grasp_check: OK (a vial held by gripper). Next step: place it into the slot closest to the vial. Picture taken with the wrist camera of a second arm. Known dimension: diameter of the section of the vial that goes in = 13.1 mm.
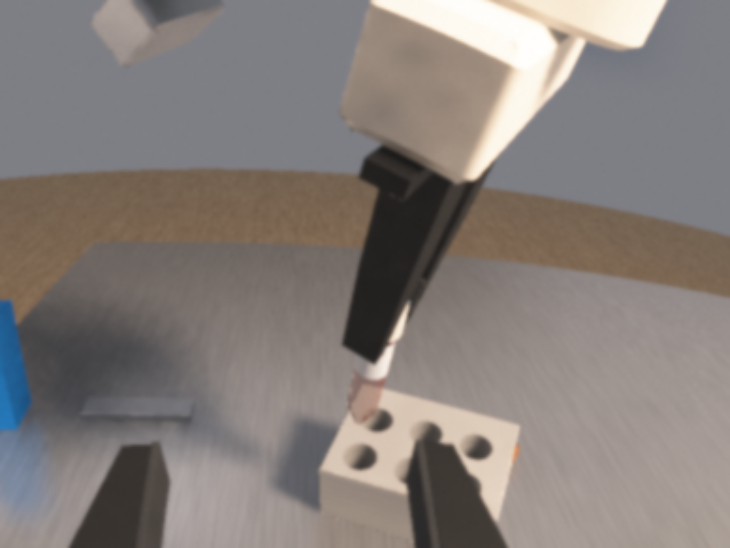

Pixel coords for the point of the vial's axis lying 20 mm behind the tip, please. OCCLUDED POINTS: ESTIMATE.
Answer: (365, 391)

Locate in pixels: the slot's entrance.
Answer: (359, 456)

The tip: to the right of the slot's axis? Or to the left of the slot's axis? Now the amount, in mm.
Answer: left, 1 mm

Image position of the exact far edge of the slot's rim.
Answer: (360, 443)

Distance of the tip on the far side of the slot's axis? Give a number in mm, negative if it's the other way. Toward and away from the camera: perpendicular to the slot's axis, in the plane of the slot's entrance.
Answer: -1

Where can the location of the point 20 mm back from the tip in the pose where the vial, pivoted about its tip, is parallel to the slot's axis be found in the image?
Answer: (359, 389)

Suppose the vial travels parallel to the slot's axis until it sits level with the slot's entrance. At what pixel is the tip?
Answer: (357, 458)

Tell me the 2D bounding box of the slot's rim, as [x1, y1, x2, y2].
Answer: [342, 443, 377, 470]

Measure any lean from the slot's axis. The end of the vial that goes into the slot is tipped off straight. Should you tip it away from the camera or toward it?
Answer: toward

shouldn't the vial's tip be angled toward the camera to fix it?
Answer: yes

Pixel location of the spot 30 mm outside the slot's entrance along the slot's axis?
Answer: (361, 412)

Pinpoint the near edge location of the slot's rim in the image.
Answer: (359, 470)

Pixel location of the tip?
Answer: (358, 421)

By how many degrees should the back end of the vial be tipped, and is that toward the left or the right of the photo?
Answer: 7°, toward the left.
